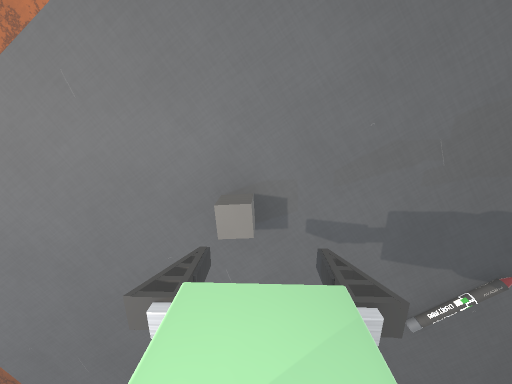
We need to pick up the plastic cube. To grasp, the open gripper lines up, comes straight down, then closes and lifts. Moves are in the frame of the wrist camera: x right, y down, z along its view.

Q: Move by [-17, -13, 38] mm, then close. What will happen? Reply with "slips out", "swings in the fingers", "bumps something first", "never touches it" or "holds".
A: never touches it

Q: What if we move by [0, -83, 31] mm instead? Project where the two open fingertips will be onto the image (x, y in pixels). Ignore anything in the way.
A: [219, 135] and [304, 135]

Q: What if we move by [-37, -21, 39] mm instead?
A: [174, 214] and [255, 215]
